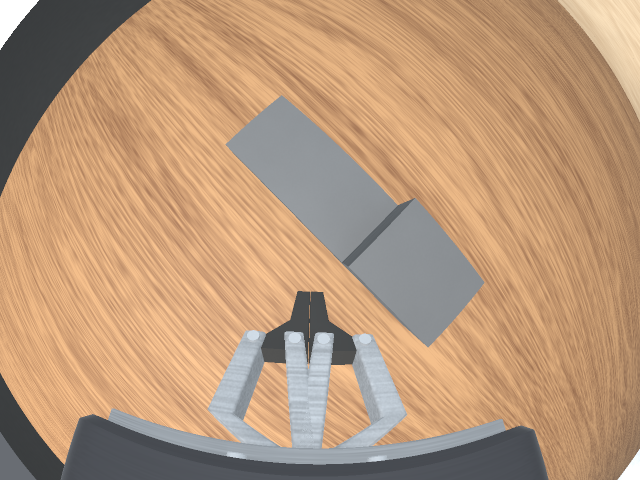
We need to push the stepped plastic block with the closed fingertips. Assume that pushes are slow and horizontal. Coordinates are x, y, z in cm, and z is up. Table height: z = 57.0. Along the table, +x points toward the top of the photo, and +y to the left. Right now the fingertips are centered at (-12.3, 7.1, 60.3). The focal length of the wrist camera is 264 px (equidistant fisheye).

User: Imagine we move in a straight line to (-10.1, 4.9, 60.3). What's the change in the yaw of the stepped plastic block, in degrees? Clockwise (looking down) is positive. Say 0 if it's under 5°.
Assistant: 0

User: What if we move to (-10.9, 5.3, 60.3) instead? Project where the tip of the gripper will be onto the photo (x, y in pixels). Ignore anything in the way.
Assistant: (349, 269)

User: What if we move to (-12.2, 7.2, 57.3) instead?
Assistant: (307, 287)

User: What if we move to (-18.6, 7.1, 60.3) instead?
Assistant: (311, 414)

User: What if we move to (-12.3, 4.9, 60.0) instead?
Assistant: (357, 298)

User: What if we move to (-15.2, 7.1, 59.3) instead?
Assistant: (310, 350)

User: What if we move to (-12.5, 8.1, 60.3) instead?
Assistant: (288, 304)
